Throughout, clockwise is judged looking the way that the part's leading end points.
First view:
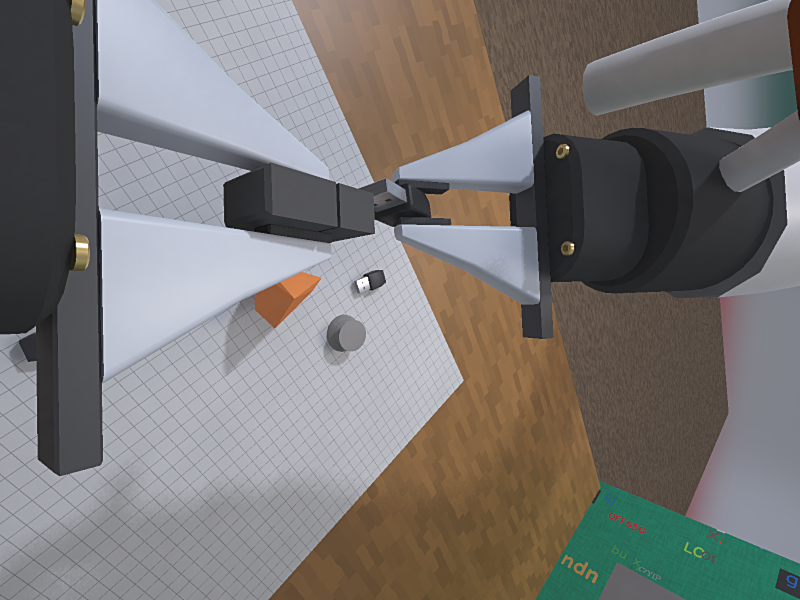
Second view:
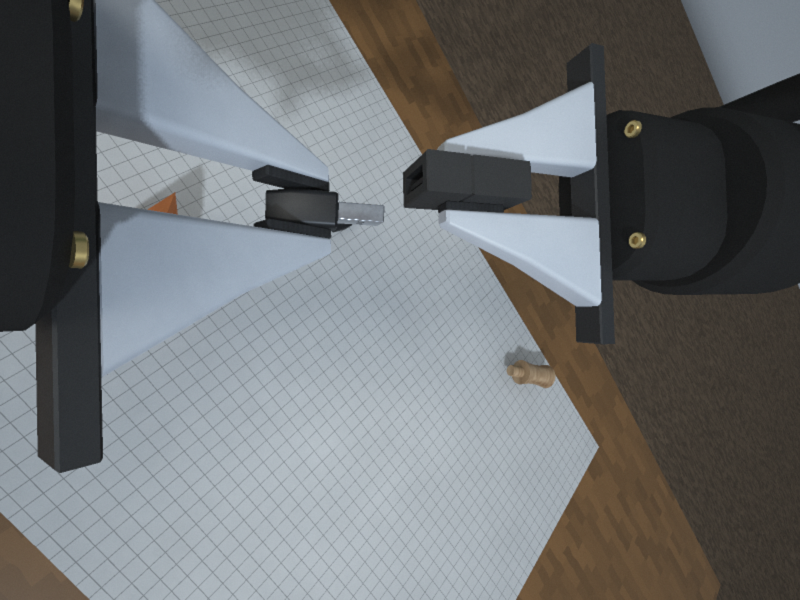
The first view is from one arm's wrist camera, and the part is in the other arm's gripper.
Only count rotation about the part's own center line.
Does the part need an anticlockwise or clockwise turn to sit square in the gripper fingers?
Anticlockwise
